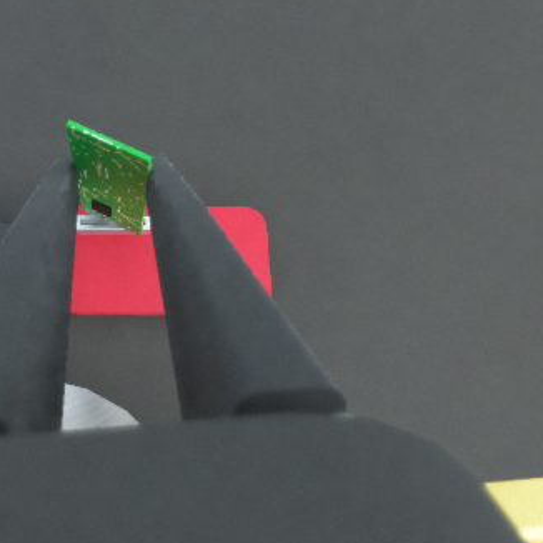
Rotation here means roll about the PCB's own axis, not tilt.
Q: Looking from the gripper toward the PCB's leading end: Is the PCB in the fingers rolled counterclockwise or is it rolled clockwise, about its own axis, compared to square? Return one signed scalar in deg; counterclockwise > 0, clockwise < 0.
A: -29
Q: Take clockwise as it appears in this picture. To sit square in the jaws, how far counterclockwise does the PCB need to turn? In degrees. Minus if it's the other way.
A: 29
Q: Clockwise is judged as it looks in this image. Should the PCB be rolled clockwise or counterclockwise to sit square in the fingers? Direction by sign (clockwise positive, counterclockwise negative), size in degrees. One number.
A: -29
